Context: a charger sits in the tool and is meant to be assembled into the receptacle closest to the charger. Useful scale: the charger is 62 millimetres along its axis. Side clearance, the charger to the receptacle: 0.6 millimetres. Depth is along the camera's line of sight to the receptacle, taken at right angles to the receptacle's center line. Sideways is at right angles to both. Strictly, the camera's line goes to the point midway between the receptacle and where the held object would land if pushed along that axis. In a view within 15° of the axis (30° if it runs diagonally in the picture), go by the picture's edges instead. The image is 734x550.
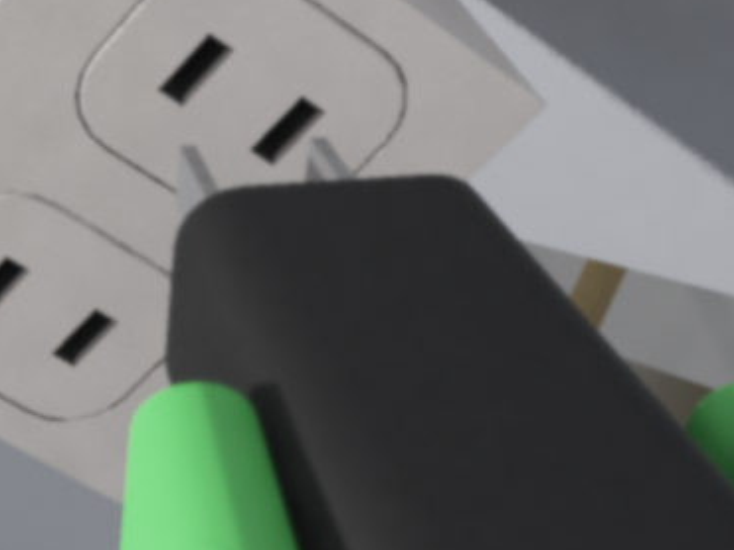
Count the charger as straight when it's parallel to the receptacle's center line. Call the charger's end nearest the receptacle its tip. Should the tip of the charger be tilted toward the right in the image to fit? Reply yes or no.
yes

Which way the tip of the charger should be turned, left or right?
It should be turned to the right.

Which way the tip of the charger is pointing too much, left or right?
It points too much to the left.

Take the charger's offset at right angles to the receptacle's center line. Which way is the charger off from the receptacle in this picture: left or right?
left

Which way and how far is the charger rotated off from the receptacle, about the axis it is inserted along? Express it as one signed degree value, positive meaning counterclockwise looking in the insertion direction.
+36°

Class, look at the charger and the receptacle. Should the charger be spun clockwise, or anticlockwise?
clockwise

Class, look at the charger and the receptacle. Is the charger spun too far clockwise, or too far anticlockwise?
anticlockwise
